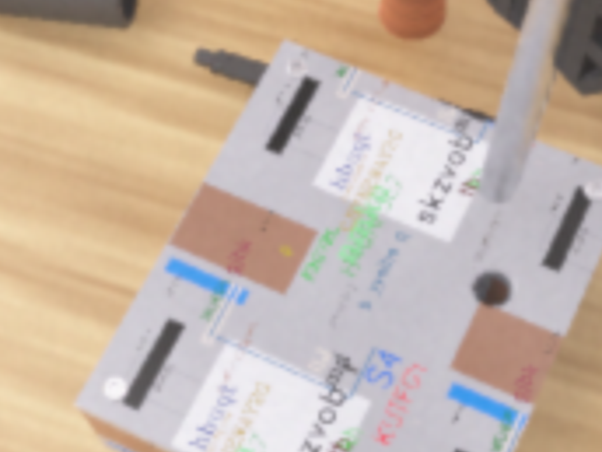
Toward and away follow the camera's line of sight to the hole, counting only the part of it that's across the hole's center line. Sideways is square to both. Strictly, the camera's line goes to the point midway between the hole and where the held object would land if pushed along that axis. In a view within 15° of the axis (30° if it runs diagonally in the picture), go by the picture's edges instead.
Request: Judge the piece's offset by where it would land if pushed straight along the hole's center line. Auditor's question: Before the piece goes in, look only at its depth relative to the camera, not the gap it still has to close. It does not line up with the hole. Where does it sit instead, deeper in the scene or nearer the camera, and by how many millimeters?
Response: Deeper in the scene, 13.2 mm
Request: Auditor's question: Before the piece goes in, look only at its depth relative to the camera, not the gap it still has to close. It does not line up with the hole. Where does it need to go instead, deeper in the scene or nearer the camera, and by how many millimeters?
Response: Nearer the camera, 13.2 mm
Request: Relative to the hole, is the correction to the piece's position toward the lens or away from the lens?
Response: Toward the lens
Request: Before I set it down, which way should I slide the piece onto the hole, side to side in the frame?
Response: Right
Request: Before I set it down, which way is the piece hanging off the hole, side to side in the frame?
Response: Left
